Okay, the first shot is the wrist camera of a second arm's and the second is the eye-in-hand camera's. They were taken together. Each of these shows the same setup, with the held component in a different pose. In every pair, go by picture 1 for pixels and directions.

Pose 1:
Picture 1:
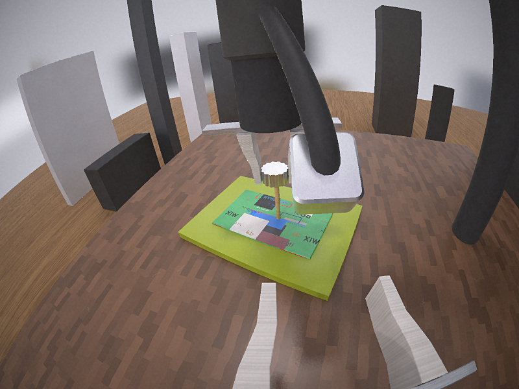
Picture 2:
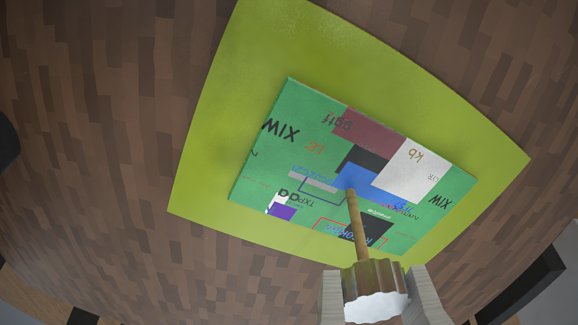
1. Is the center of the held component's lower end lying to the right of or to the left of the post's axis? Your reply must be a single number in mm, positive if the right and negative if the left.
-0.8
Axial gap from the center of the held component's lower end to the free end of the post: 9.6 mm

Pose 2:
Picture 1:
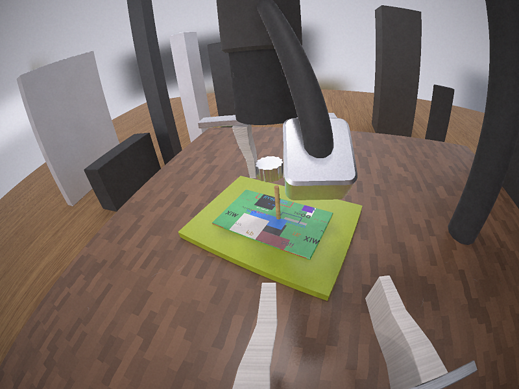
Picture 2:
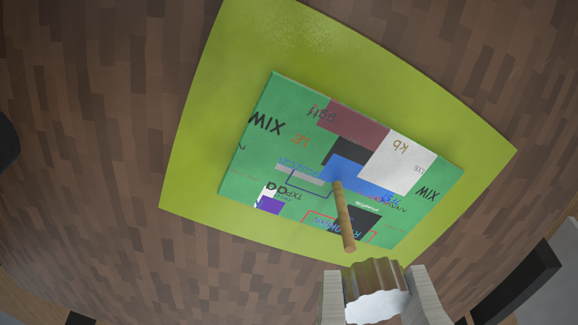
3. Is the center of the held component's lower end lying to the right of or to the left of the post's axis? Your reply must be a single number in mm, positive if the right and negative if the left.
-5.4
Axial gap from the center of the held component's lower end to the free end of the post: 15.2 mm
